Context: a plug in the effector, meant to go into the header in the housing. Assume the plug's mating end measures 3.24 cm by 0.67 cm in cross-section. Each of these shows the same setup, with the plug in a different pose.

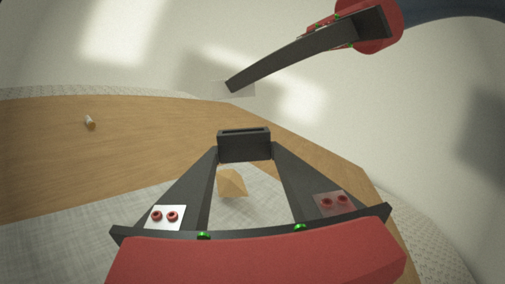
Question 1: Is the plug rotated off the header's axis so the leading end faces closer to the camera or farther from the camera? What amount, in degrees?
0.0 degrees
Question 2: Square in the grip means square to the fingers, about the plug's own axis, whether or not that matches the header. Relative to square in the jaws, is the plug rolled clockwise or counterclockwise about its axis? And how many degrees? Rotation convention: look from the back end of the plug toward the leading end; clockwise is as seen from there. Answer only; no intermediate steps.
0.0 degrees
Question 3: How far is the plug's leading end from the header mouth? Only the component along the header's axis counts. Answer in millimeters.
26.2 mm

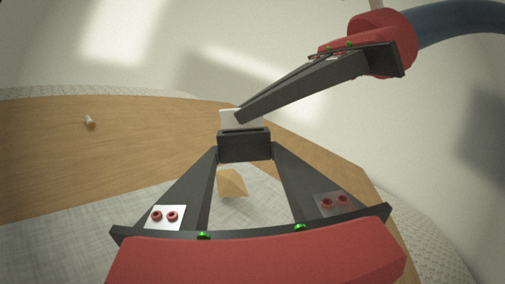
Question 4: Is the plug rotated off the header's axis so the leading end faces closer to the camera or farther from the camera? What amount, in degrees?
0.0 degrees
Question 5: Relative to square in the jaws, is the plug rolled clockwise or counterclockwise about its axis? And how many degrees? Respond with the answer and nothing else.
0.0 degrees
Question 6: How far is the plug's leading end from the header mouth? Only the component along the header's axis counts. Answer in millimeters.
3.2 mm

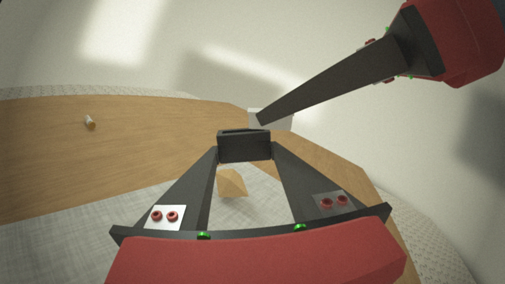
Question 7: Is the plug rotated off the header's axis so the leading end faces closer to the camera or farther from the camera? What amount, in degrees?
14.1 degrees farther
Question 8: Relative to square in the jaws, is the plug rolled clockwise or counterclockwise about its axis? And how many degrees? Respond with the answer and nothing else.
29.6 degrees counterclockwise
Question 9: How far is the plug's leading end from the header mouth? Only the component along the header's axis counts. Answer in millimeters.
2.0 mm

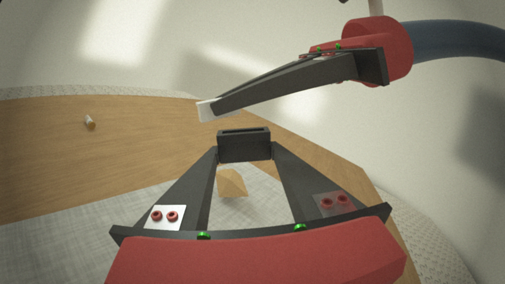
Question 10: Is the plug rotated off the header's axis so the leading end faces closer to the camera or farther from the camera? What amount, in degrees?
3.7 degrees farther
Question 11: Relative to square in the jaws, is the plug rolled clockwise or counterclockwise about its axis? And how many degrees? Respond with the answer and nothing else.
29.1 degrees counterclockwise
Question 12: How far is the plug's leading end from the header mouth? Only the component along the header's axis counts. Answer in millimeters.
12.2 mm

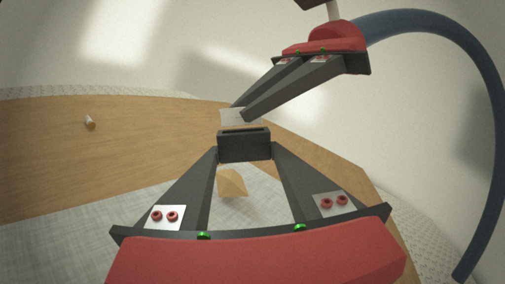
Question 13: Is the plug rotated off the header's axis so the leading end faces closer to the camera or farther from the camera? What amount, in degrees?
9.6 degrees closer
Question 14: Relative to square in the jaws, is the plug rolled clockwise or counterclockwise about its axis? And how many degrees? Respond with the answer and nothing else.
29.0 degrees clockwise
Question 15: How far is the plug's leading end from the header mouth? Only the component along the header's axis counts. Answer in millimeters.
3.1 mm
